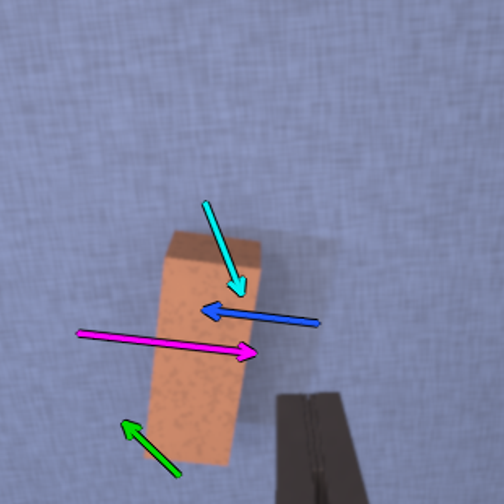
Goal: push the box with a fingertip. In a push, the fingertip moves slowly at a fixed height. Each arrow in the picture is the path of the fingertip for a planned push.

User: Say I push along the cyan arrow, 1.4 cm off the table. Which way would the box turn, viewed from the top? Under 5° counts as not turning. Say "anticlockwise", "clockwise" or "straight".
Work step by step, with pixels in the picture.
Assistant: The push goes from (205, 203) to (241, 293).
In the picture, it goes mostly down.
The center of mass is at (201, 350).
The push's line passes right of the center of mass.
Pushing down, right of the center of mass, turns it clockwise.
Answer: clockwise
